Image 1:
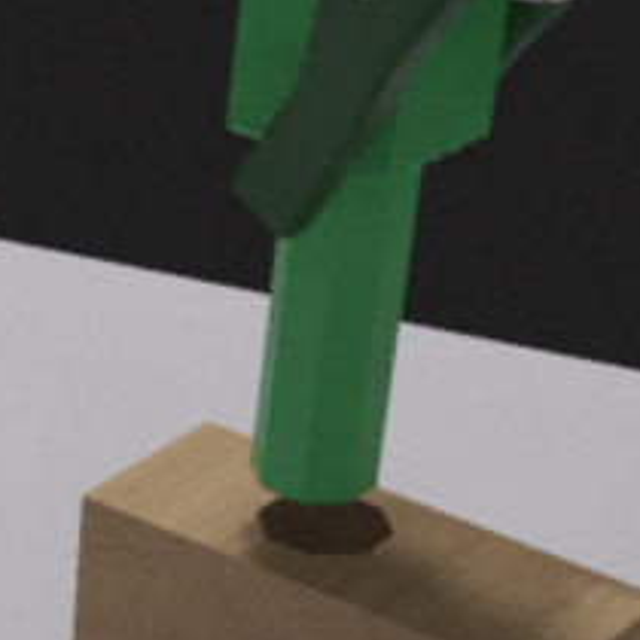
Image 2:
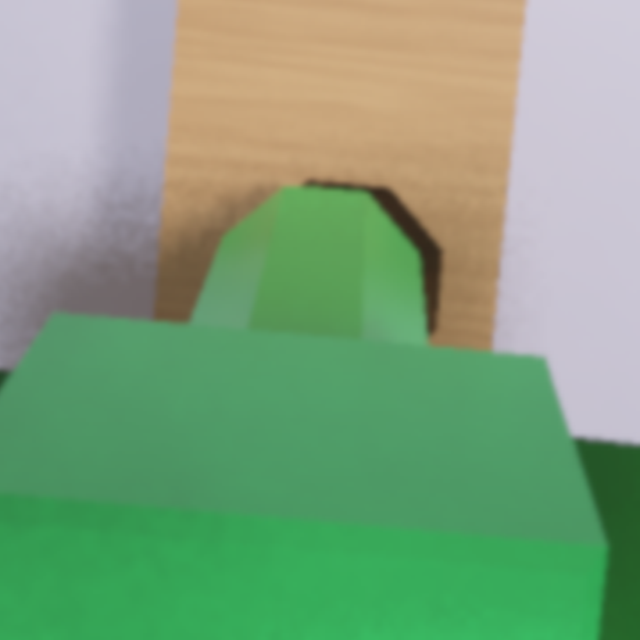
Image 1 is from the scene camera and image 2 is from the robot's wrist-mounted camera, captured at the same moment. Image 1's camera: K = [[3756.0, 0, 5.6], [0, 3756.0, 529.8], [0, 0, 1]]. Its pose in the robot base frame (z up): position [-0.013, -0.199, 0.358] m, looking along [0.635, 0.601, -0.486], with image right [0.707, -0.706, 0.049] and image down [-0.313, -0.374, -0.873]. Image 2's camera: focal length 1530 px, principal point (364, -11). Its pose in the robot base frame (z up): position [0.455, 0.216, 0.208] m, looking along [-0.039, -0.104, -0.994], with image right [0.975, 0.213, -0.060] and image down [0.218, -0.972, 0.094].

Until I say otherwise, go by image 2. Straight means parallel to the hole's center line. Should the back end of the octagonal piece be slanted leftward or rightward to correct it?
It should be slanted leftward.
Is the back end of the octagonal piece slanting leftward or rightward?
It slants rightward.
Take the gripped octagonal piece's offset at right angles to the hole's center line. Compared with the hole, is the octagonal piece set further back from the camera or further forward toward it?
Further forward
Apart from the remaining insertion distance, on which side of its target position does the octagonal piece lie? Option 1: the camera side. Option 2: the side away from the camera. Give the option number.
1
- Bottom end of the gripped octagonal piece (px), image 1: (312, 480)
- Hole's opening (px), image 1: (325, 522)
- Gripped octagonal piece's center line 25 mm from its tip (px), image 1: (329, 351)
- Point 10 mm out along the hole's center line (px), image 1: (330, 473)
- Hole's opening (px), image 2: (340, 281)
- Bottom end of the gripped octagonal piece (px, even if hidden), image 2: (317, 281)
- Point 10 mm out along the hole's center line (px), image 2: (333, 307)
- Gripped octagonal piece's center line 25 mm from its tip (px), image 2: (307, 358)
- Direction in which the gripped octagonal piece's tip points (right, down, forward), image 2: [0.01, -0.10, 1.00]
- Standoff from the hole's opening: 8.6 mm
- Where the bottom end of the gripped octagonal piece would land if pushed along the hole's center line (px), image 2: (324, 260)
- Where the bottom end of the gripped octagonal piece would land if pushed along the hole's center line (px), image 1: (308, 522)
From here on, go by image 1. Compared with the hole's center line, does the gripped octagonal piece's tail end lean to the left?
No
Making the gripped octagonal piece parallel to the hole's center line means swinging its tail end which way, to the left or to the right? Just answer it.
Left
